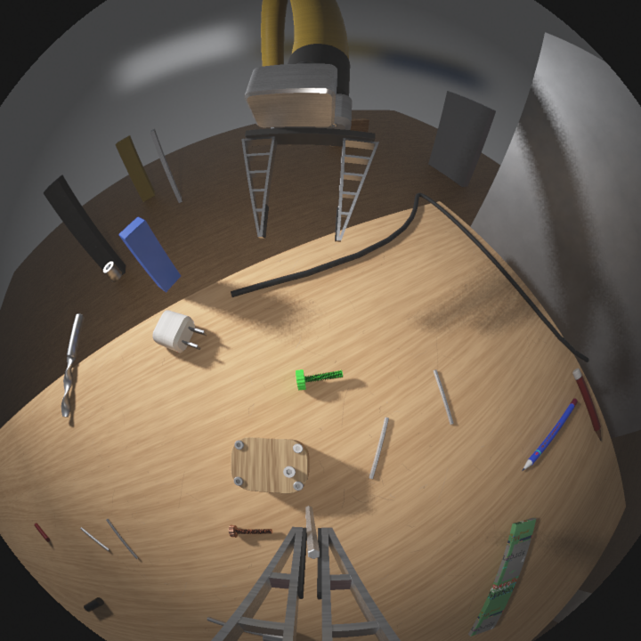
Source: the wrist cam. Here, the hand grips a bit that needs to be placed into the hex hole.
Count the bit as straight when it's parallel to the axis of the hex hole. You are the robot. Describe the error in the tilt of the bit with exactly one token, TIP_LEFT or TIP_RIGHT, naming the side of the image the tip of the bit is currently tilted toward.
TIP_LEFT
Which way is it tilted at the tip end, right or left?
left
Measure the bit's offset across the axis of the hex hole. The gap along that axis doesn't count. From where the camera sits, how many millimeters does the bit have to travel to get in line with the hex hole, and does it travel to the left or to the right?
13 mm, to the left
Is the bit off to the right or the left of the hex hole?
It's off to the right.
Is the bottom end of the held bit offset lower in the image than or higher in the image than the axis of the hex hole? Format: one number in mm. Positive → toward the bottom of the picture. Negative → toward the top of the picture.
11
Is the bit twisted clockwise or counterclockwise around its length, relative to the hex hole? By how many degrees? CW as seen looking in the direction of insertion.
Unclear from this view: probably between 23.0° clockwise and 22.0° counterclockwise. A closer look or another angle would help.
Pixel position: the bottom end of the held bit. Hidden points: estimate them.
[309, 508]
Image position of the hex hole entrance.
[289, 472]
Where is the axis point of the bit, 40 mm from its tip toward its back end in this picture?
[312, 547]
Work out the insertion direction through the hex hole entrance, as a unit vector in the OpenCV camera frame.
[0.00, 0.47, 0.88]
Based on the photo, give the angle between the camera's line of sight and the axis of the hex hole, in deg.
10.8°
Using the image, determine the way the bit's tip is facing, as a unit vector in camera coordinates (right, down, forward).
[-0.07, 0.47, 0.88]
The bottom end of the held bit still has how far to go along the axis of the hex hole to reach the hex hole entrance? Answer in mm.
Hard to tell from nearly end-on: probably 34 to 50 mm. A side view would help.
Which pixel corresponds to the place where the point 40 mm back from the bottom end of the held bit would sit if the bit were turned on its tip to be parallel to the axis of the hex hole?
[302, 547]
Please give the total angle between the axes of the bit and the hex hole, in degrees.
4.0°
